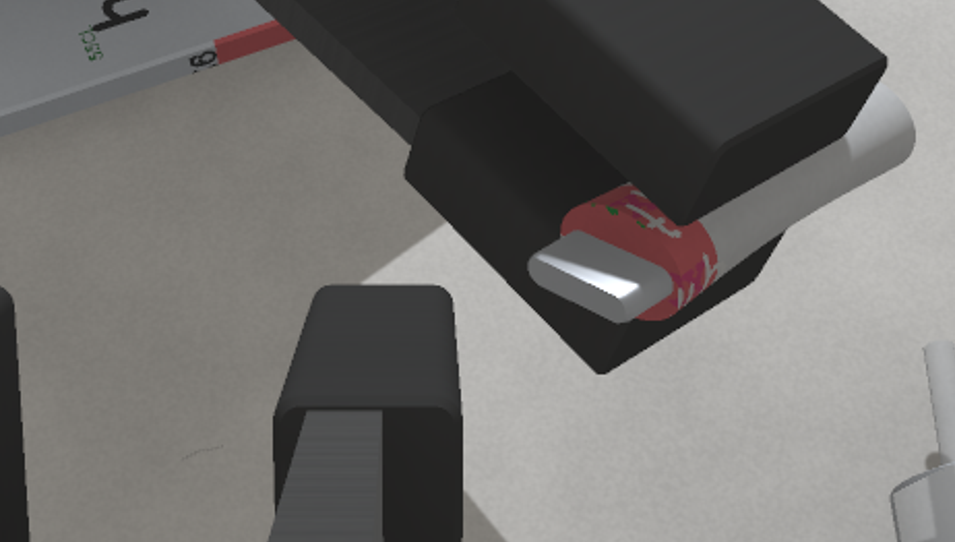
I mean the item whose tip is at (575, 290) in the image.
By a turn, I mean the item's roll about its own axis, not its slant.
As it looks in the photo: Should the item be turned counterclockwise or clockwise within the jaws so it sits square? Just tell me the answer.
clockwise
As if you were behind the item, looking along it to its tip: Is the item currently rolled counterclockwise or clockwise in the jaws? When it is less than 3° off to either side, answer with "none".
clockwise
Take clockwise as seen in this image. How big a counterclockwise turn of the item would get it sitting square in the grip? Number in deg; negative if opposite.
-25
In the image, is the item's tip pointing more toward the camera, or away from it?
toward
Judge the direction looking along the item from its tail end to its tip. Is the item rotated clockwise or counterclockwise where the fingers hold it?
clockwise
